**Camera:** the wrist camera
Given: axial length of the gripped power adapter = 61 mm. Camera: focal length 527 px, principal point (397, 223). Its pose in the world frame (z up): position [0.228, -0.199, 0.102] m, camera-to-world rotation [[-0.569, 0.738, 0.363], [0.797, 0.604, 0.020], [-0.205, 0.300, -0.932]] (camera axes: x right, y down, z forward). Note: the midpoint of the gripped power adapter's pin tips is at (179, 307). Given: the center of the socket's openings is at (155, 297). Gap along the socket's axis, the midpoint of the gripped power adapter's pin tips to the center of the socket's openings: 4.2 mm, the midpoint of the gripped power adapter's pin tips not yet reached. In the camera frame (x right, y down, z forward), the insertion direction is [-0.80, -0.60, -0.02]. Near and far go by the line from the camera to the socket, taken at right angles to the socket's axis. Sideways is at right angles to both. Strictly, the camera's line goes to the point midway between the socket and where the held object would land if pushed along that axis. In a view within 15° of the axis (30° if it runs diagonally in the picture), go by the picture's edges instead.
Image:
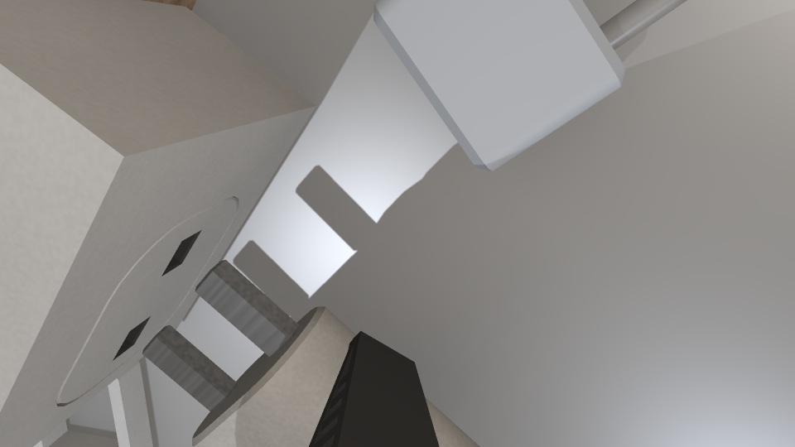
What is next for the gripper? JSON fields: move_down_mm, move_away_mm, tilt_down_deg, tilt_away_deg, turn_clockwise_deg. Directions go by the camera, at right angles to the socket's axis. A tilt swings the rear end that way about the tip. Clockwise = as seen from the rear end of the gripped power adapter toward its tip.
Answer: {"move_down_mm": 1.0, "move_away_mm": -0.9, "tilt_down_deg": -4, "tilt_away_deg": -7, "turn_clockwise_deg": 8}
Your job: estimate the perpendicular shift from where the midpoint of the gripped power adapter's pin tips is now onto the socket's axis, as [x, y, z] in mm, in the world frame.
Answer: [0.1, 0.0, 1.4]
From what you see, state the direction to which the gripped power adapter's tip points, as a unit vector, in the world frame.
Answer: [-0.13, -0.99, 0.04]
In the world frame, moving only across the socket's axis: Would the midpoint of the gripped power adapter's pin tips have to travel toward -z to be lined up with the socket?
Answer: no
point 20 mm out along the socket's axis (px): (246, 364)
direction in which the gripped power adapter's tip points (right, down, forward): [-0.72, -0.68, -0.11]
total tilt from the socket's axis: 8°
